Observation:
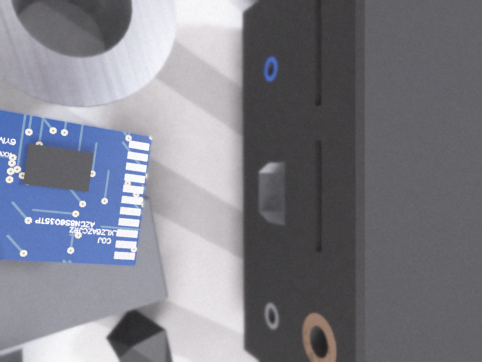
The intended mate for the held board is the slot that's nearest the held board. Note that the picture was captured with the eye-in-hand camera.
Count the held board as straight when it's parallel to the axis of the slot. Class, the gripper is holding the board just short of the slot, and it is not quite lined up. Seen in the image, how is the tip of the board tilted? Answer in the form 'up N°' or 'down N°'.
down 8.0°
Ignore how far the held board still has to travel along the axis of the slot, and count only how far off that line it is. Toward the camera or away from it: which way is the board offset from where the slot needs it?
Away
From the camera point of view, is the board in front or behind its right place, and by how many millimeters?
Behind, 2.2 mm
